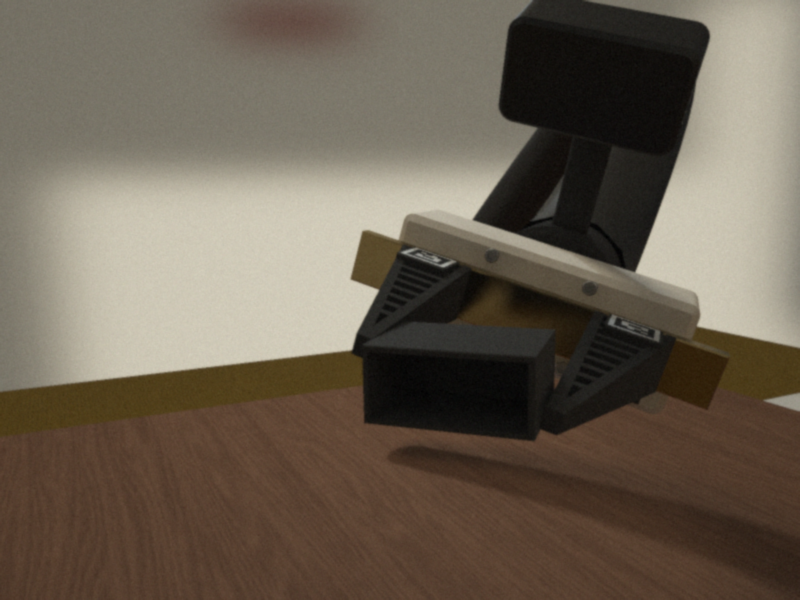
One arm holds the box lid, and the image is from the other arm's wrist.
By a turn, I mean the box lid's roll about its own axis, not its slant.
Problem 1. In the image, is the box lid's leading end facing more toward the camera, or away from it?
Toward
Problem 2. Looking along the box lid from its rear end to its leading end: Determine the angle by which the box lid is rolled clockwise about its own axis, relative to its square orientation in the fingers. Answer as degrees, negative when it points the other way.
17
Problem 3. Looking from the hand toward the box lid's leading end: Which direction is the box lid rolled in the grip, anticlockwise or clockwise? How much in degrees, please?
Clockwise, 17°
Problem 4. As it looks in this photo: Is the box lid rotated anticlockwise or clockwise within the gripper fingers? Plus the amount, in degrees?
Anticlockwise, 17°
